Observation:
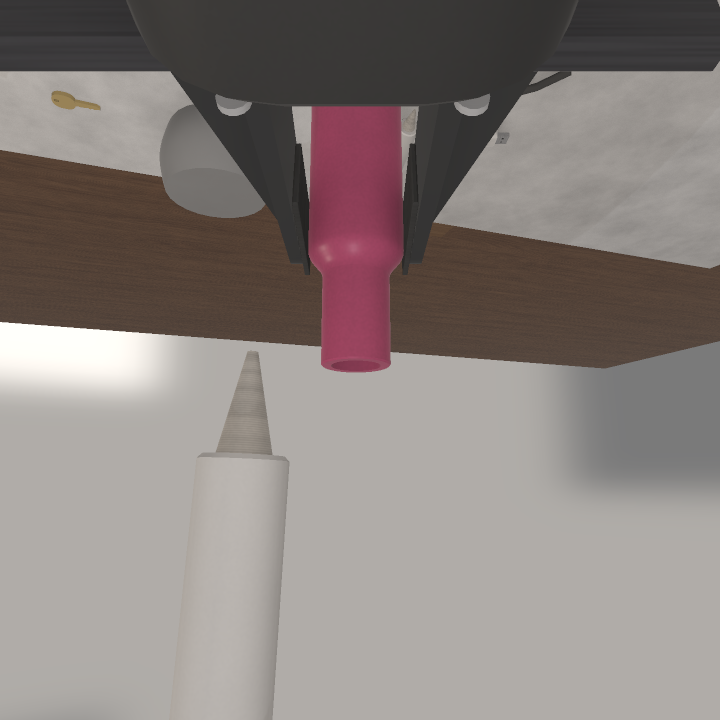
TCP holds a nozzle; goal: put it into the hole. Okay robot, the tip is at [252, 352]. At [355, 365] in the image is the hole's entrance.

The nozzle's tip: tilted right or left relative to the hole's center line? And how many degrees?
right, 2 deg
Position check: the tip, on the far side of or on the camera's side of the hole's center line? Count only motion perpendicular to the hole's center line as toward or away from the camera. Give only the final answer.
camera's side
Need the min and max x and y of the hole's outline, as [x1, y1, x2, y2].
[331, 360, 380, 370]
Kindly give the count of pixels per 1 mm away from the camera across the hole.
0.9
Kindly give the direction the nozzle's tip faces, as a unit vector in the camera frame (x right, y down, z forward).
[0.04, -0.97, 0.22]
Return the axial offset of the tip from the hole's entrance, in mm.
0.1 mm
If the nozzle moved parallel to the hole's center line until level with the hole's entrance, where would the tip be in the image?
[252, 351]
